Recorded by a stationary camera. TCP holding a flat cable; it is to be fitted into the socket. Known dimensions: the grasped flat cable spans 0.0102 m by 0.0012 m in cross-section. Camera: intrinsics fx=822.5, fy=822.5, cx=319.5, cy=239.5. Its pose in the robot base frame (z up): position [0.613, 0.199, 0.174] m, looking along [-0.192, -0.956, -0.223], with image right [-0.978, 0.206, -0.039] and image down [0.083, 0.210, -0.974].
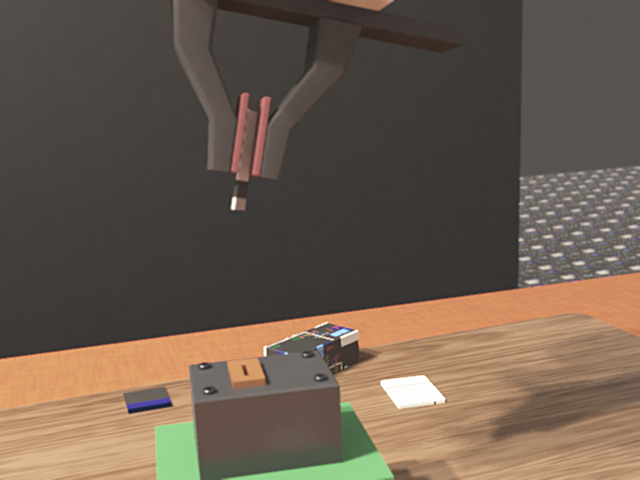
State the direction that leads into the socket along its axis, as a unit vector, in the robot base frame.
[0.00, 0.00, -1.00]

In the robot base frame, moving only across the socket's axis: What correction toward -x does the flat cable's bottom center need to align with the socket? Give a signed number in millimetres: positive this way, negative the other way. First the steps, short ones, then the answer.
Move to the right ≈ -0.8 mm, along [-1.00, 0.10, 0.00]
Move away from the viewer ≈ -7.9 mm, along [-0.10, -1.00, 0.00]
x: -0.8 × -1.0 + -7.9 × -0.1 = 1.6 mm
Answer: -1.6

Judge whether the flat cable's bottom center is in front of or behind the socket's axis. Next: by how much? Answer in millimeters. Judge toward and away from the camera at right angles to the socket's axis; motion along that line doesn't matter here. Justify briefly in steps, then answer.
Bottom at (238, 209), socket at (245, 369)
Gap along the axis ≈ 54.5 mm
Pushed straight in, it lands at (247, 361)
Its miss has a component of 8.2 px away from the viewer
Scale that way ≈ 1.05 px/mm
Offset = 8.2 / 1.05 = 7.8 mm
Answer: 7.8 mm behind

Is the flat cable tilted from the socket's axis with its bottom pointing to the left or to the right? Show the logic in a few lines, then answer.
Bottom at (238, 209)
30 mm back along its center line: (250, 121)
If it were straight, that would be at (232, 120)
The difference has a component of 18.3 px to the right
At about 3.0 px/mm, that's 18.3 / 3.0 = 6.1 mm
Its rear end leans asin(6.1 / 30) = 12° that way, so its bottom points to the left
Answer: Left

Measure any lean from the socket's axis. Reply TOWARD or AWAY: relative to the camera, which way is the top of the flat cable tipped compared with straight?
AWAY

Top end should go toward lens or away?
toward

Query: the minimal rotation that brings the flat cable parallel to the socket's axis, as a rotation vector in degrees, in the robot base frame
[-7, 13, 0]

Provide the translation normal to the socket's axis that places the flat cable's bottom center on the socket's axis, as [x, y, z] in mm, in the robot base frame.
[1.6, 7.8, 0.0]

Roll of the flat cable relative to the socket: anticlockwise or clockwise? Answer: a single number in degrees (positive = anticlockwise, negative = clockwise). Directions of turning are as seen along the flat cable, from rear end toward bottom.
-26

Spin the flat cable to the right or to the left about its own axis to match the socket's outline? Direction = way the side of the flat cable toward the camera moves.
Right

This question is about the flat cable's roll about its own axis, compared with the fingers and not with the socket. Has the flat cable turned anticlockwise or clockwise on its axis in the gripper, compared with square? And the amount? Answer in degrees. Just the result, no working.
26° clockwise
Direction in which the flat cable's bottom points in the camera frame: [-0.15, 0.99, 0.05]
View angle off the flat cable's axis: 88°
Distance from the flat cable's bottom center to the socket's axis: 7.9 mm
